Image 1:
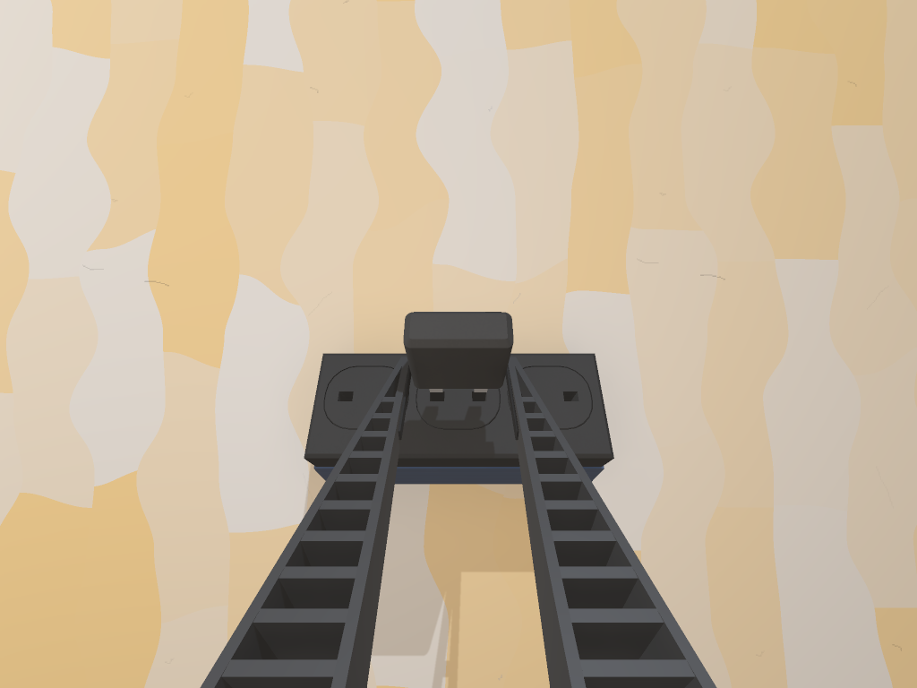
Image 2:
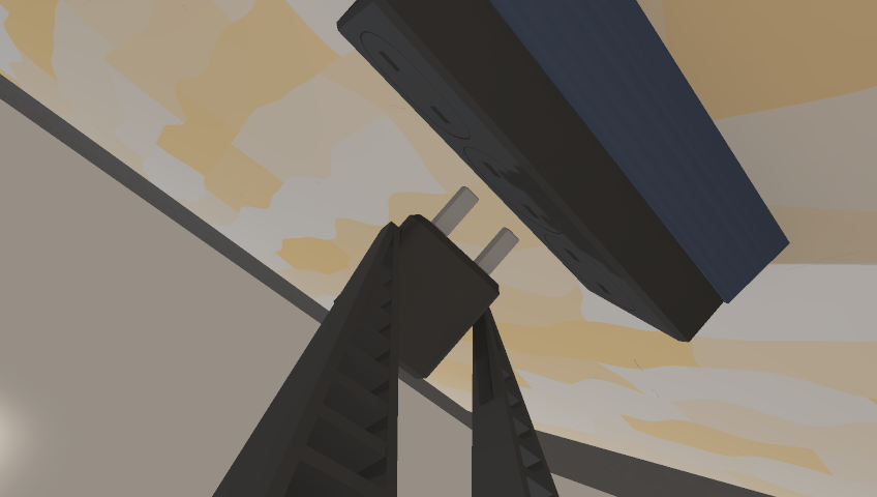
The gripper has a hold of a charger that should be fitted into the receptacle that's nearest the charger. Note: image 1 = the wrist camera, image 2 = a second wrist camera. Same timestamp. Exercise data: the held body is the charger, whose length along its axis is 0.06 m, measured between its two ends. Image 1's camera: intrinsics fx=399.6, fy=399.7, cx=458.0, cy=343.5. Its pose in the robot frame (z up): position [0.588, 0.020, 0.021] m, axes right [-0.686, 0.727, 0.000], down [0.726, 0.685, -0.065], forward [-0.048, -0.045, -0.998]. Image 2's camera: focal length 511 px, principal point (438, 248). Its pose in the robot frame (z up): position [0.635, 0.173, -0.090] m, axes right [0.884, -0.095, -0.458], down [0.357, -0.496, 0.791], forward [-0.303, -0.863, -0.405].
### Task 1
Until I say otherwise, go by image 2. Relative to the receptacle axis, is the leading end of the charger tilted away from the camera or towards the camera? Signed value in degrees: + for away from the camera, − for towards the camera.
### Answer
0
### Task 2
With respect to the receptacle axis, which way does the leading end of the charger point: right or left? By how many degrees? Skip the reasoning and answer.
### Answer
0°
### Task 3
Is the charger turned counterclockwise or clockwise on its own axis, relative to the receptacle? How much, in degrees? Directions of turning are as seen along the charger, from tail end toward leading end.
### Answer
0°
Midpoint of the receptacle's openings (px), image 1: (458, 396)
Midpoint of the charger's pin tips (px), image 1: (458, 388)
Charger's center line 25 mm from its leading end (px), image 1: (458, 367)
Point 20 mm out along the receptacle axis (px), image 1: (458, 381)
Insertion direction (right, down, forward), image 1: [0.00, 0.48, 0.88]
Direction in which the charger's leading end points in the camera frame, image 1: [0.00, 0.48, 0.88]
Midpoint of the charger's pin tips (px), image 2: (492, 213)
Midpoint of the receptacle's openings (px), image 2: (511, 191)
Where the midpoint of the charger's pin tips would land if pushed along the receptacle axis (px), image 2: (511, 191)
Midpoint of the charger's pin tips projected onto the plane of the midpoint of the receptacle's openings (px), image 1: (458, 396)
